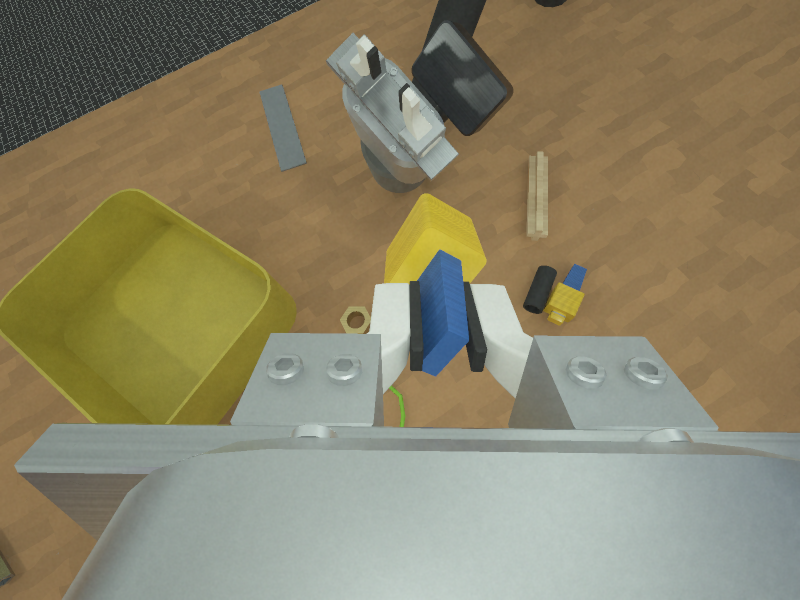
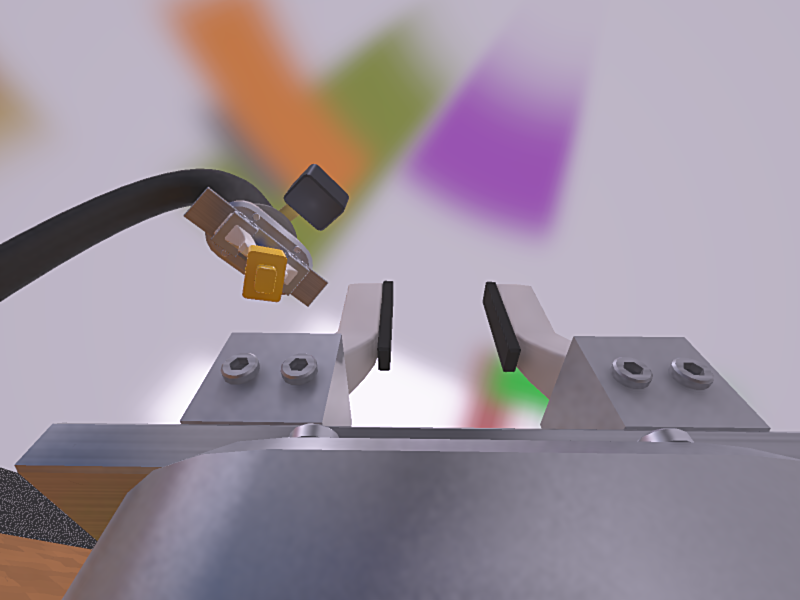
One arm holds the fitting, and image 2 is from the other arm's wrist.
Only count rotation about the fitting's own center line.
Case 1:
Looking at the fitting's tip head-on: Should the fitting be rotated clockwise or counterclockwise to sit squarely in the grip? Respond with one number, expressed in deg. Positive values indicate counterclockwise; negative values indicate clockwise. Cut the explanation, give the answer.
-30
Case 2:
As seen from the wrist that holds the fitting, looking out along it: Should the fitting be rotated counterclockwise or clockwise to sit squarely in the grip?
Counterclockwise
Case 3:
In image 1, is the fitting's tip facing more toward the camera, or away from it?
Away
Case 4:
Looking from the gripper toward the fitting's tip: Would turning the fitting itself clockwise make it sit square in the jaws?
No
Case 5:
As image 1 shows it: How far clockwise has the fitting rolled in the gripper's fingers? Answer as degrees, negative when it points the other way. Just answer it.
+30
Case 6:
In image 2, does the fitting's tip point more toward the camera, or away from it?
Toward
